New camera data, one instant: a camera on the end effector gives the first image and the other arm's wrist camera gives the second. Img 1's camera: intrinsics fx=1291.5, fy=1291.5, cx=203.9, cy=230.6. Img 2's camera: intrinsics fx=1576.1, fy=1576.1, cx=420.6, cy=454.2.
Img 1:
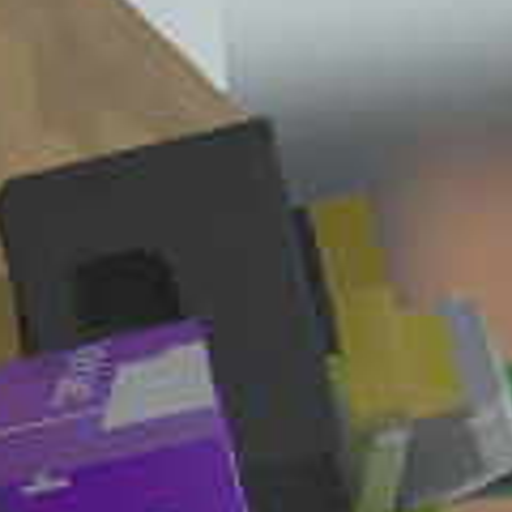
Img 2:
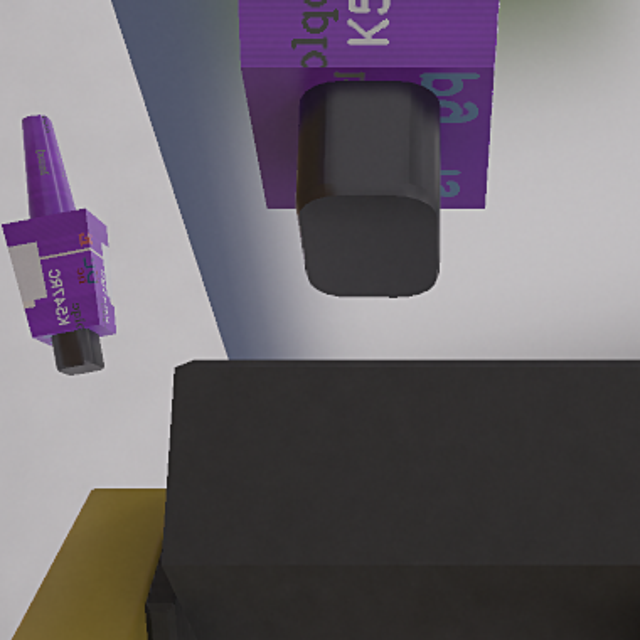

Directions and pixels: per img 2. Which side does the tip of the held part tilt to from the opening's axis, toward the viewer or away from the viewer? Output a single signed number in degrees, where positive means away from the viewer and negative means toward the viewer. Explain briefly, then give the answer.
Tip at (370, 249)
20 mm back along its center line: (373, 64)
If it were straight, that would be at (372, 66)
The difference has a component of 1.5 px toward the viewer
At about 6.38 px/mm, that's 1.5 / 6.38 = 0.2 mm
Its tail end leans asin(0.2 / 20) = 1° that way, so its tip points away from the viewer
So: 1

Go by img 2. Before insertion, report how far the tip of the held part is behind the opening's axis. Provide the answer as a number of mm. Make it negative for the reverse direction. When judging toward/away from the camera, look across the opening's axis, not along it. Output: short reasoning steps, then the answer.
Img 2: tip at (370, 249), opening at (367, 465)
Img 1: tip at (128, 405), opening at (133, 329)
Let g be the gap along the axis, d the offset away from img 2's camera, and s the offset to the right in img 2
s ≈ 0.0 mm
In img 2 it looks 19.5 mm out along the axis: 0.93 g - 0.37 d = 19.5
In img 1 it looks 8.4 mm out along the axis: 0.32 g - 0.85 d - 0.43 s = 8.4
Solving: g = 20.0 mm, d = -2.3 mm
So: -2.3
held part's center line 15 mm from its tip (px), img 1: (119, 463)
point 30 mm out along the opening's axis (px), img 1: (115, 421)
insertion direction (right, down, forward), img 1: [0.01, -0.24, 0.97]
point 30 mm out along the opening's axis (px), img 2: (371, 170)
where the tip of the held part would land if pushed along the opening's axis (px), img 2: (367, 455)
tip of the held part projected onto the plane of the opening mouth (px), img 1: (138, 346)

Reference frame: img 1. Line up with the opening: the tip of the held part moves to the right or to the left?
left

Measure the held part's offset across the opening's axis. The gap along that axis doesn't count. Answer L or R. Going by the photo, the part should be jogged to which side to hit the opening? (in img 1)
L
